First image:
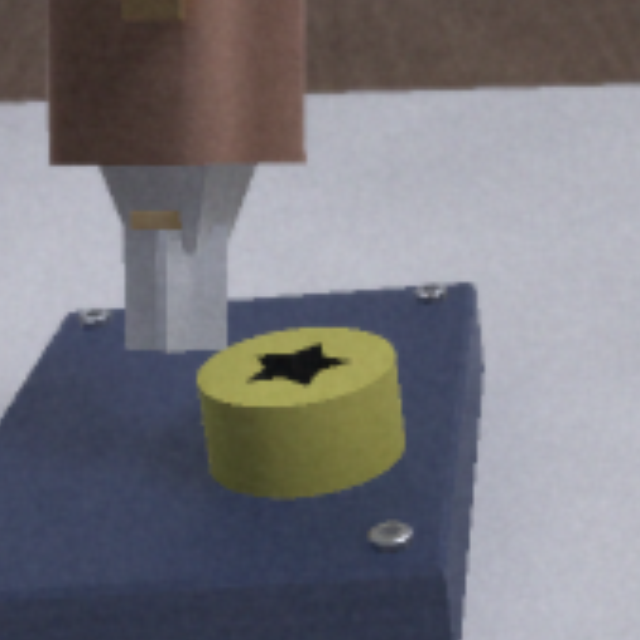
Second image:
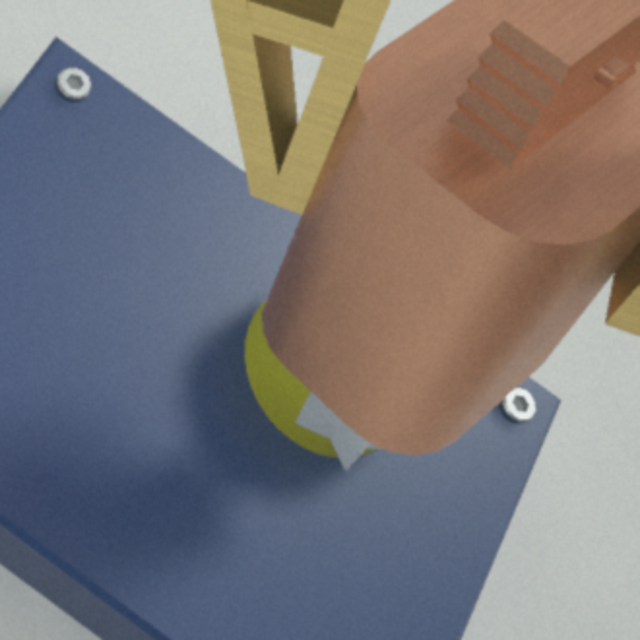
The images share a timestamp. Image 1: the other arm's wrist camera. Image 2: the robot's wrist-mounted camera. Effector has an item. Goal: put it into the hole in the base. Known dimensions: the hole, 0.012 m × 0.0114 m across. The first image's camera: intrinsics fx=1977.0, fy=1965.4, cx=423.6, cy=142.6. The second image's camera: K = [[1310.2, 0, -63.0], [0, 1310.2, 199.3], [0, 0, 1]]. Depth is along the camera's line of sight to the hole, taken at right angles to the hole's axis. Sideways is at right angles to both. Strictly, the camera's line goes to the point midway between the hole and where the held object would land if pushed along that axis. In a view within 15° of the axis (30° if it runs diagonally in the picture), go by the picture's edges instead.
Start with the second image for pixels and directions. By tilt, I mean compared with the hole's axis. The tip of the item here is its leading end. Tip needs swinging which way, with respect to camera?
Toward the camera.
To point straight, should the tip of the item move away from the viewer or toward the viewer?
toward
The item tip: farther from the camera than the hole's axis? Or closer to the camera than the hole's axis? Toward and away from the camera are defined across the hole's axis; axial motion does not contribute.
closer
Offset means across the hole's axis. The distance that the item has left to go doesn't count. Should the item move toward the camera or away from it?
away
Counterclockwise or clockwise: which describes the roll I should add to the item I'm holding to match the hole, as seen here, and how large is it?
Counterclockwise, 19.7°.
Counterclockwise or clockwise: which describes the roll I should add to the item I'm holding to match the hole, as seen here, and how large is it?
Counterclockwise, 19.7°.
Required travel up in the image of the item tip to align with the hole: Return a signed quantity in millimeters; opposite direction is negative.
6
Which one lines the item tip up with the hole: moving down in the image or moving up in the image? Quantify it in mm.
up, 6 mm
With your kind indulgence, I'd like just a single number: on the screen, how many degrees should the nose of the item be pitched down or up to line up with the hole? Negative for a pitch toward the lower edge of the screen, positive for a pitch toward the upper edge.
+17.2°
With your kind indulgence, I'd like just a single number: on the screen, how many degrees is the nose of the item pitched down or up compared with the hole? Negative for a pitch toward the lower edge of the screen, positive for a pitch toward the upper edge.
-17.2°
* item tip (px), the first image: (180, 348)
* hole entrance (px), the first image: (296, 365)
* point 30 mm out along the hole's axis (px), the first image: (261, 99)
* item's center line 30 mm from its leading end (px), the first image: (177, 71)
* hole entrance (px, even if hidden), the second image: (375, 341)
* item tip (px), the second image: (350, 422)
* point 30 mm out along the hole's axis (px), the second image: (551, 243)
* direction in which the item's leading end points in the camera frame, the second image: [-0.02, 0.60, 0.80]
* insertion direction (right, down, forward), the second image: [-0.24, 0.39, 0.89]
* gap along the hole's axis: 3 mm
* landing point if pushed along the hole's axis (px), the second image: (335, 429)
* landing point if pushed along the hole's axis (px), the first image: (184, 374)
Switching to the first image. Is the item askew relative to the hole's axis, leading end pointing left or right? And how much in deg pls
left, 7.4°
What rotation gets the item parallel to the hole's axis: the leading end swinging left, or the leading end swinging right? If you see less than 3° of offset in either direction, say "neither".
right
